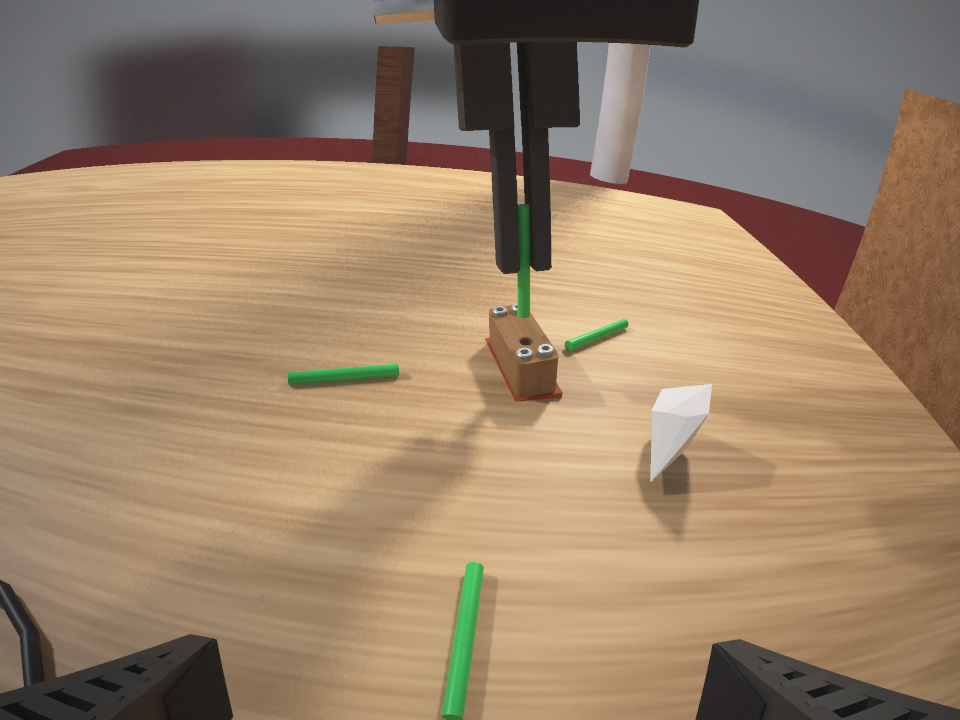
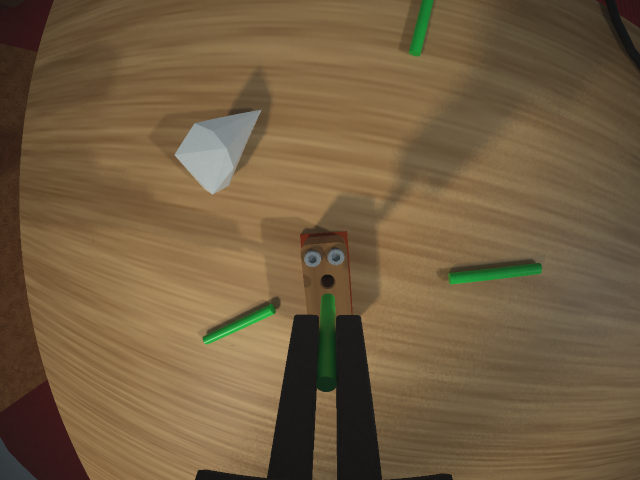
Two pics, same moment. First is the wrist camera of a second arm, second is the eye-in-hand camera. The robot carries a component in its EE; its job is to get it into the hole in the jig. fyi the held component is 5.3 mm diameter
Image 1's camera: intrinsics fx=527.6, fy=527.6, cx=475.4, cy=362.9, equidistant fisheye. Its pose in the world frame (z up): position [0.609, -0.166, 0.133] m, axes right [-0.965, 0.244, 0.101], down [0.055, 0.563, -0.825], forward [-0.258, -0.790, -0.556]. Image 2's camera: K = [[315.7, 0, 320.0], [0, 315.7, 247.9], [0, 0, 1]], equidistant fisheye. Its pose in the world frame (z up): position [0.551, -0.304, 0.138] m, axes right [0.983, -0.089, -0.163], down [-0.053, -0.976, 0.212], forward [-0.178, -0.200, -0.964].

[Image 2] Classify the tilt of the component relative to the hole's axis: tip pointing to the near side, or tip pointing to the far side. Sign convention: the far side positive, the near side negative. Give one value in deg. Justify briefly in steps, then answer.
Tip at (328, 299)
30 mm back along its center line: (327, 345)
If it were straight, that would be at (327, 336)
The difference has a component of 9.0 px to the far side
At about 3.0 px/mm, that's 9.0 / 3.0 = 3.0 mm
Its tail end leans asin(3.0 / 30) = 6° that way, so its tip points to the near side
Answer: -6

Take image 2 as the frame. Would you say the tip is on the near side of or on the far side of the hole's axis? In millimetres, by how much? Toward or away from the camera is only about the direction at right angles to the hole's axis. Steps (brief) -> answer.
Image 2: tip at (328, 299), hole at (327, 281)
Image 1: tip at (523, 315), hole at (526, 341)
Let g be the gap along the axis, d the offset away from image 2's camera, and s the offset to the right in image 2
s ≈ 0.3 mm
In image 2 it looks 6.9 mm out along the axis: 0.3 g + 0.95 d = 6.9
In image 1 it looks 10.7 mm out along the axis: 0.83 g + 0.54 d - 0.13 s = 10.7
Solving: g = 10.3 mm, d = 4.0 mm
Answer: Far side, 4.0 mm
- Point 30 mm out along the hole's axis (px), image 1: (527, 277)
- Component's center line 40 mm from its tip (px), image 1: (523, 223)
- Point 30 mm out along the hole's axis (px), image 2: (327, 310)
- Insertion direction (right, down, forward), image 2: [0.03, -0.20, 0.98]
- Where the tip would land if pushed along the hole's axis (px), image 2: (328, 290)
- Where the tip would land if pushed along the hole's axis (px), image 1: (523, 336)
